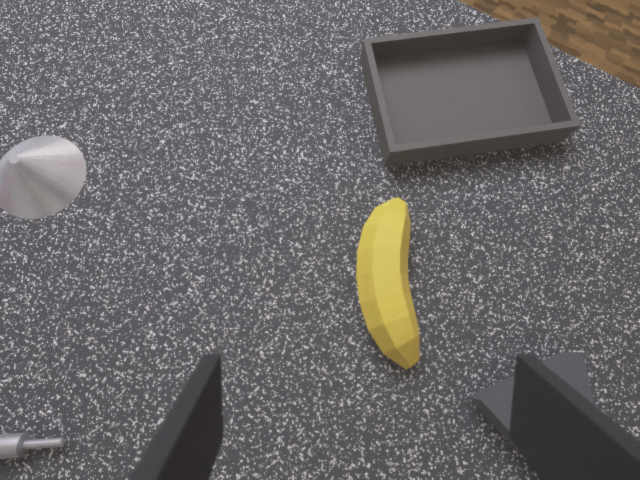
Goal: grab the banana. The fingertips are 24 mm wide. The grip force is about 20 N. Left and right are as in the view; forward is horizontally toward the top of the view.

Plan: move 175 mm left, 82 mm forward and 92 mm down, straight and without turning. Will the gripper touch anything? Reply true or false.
false

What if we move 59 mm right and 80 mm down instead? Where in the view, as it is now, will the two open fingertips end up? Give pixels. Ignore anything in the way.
[389, 377] and [554, 377]

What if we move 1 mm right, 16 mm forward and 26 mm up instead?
[206, 324] and [565, 325]

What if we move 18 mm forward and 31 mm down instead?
[245, 330] and [461, 331]

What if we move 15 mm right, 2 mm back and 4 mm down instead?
[280, 403] and [559, 403]

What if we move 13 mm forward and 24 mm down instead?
[240, 344] and [471, 345]

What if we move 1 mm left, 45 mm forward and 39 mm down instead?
[249, 261] and [445, 262]
